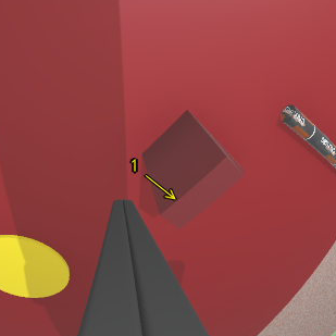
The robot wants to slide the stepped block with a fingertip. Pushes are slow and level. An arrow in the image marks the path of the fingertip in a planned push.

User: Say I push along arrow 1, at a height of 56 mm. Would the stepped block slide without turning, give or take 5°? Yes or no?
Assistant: No
